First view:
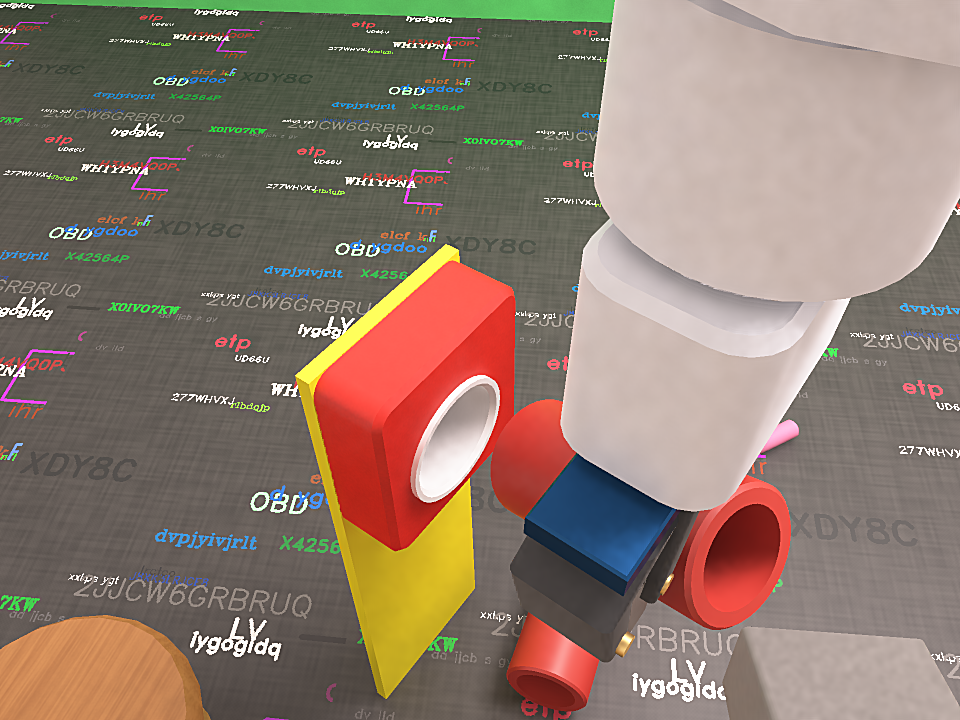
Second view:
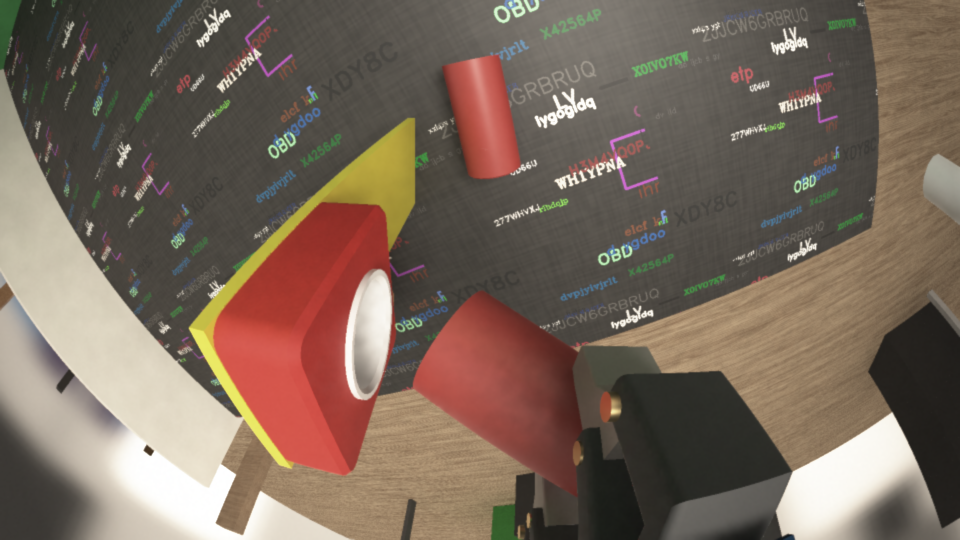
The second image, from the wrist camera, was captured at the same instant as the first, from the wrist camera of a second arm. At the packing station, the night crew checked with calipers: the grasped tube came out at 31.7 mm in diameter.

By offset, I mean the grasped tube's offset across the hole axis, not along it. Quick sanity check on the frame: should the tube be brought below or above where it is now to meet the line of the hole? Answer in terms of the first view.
Below
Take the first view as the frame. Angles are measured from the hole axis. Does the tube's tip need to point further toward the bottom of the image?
No
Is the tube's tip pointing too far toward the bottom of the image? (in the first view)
Yes
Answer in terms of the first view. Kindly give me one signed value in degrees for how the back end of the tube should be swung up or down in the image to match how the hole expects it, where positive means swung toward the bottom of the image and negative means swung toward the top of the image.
+1.6°
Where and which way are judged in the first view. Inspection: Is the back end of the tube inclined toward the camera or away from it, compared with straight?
The back end is inclined 29.4° toward the camera.
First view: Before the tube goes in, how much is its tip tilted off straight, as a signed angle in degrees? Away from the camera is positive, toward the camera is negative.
+29.4°
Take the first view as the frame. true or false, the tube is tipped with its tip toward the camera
false
